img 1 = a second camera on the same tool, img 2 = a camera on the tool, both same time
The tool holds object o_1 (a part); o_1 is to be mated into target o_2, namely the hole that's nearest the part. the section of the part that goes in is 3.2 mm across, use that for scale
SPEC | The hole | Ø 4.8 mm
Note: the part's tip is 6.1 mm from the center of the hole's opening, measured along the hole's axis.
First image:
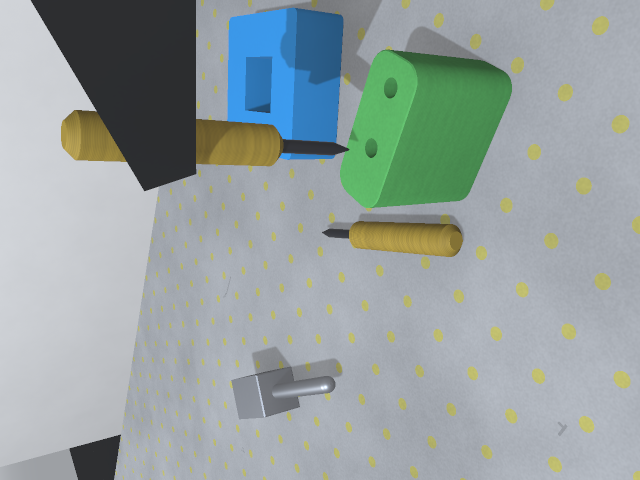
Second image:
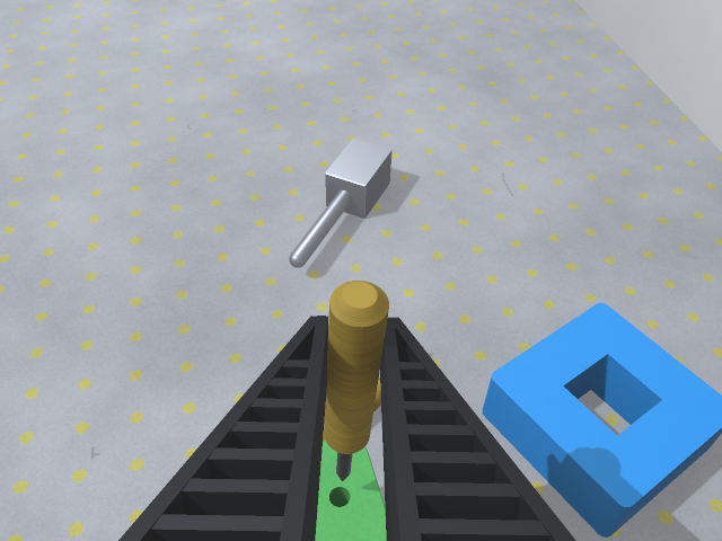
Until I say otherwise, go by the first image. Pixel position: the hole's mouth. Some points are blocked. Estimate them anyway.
(371,148)
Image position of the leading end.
(348,149)
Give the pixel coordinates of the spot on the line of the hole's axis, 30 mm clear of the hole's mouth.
(264,148)
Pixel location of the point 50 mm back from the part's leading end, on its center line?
(143,138)
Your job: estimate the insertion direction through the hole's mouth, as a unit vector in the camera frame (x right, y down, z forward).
[0.82, -0.09, 0.56]
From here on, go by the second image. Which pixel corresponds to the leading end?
(342,480)
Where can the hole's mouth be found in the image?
(339,496)
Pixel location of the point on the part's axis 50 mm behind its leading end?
(354,350)
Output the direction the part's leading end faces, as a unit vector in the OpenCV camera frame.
[-0.06, 0.67, 0.74]
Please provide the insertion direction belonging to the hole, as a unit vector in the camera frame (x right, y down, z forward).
[-0.02, 0.69, 0.73]
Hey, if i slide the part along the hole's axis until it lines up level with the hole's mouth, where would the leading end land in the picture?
(342,492)
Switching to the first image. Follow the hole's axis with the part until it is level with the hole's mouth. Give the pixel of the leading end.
(368,149)
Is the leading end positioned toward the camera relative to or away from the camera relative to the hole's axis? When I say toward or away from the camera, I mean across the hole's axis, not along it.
Away
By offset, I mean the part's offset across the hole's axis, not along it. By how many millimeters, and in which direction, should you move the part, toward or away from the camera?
1.1 mm toward the camera
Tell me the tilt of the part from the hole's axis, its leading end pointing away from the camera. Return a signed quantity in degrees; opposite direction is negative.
-1
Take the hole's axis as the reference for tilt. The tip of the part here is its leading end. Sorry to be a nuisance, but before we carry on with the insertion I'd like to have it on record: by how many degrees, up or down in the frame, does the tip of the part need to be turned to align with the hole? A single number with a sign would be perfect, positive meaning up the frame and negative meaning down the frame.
+3°
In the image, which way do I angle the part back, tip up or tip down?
Tip up
